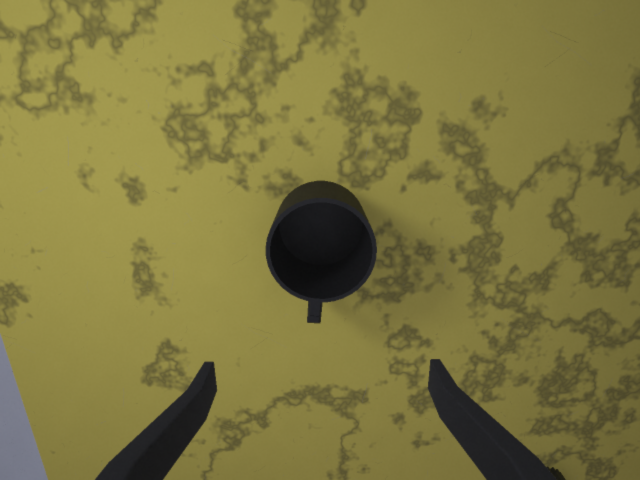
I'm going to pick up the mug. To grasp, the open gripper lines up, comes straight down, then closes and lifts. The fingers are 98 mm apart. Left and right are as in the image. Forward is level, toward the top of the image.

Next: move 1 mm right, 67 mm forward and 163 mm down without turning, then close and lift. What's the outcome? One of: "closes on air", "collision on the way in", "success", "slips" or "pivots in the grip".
closes on air

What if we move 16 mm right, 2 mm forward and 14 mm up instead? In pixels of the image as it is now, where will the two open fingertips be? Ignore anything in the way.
(244, 395) and (476, 392)

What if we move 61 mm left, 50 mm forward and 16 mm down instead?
(81, 262) and (296, 259)

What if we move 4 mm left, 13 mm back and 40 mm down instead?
(227, 350) and (400, 348)

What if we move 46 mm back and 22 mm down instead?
(232, 421) and (410, 419)
